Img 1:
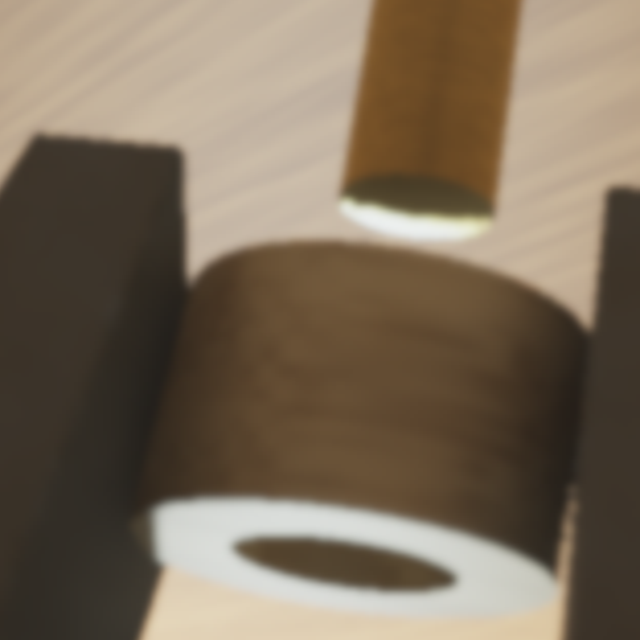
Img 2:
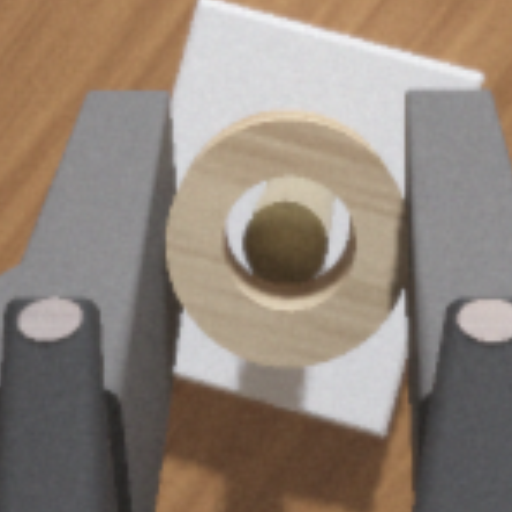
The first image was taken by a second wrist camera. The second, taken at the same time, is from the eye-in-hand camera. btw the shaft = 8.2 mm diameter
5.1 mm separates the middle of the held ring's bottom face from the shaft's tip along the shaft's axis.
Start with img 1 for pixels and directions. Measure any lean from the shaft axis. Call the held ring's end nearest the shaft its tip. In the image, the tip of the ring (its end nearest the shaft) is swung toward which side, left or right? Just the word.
right
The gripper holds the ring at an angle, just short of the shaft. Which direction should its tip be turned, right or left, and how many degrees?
Left, 3 degrees
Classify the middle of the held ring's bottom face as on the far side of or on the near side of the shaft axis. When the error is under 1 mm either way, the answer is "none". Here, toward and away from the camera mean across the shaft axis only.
far side
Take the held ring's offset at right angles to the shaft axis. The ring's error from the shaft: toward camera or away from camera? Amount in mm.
Away from camera, 3 mm.
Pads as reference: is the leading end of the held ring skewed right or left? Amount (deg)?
3° right
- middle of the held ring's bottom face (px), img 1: [397, 316]
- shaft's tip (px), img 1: [417, 206]
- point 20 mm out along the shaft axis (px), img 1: [359, 595]
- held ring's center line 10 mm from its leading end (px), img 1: [357, 506]
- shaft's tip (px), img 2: [285, 244]
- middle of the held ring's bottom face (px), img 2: [287, 222]
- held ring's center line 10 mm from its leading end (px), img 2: [288, 238]
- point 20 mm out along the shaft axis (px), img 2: [274, 281]
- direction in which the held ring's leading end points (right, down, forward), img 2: [0.01, -0.01, 1.00]
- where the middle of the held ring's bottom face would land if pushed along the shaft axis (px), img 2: [289, 215]
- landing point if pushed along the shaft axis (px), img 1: [410, 225]
